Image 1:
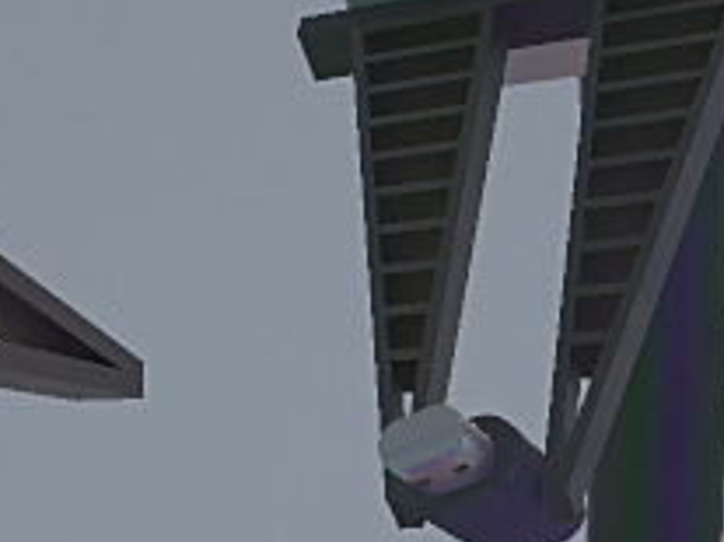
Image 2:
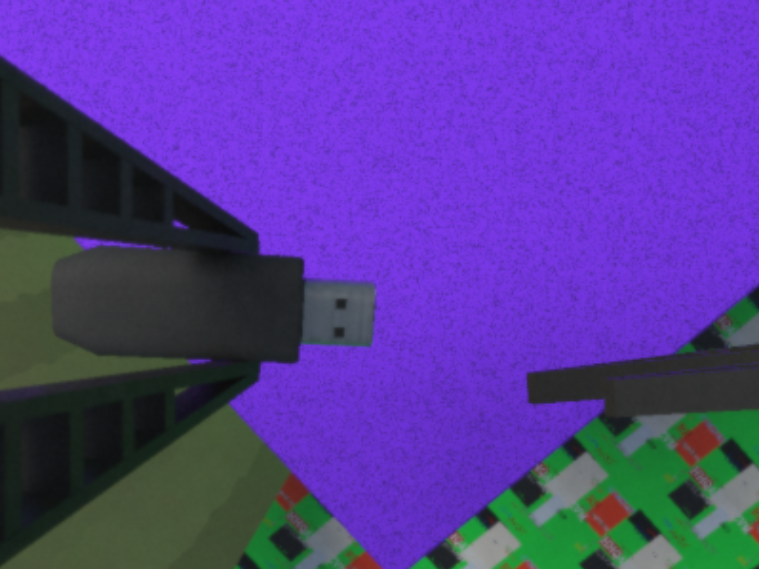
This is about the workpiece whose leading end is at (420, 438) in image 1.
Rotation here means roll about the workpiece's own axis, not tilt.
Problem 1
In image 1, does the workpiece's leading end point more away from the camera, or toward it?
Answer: toward

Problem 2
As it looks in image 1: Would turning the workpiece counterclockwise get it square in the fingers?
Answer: no

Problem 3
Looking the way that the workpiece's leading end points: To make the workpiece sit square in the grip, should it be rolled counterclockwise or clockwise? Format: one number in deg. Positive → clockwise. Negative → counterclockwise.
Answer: -16

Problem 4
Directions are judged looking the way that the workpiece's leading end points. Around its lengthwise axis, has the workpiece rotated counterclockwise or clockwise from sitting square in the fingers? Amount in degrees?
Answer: clockwise, 16°

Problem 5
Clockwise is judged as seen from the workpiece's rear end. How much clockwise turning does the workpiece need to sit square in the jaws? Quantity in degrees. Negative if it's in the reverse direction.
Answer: -16
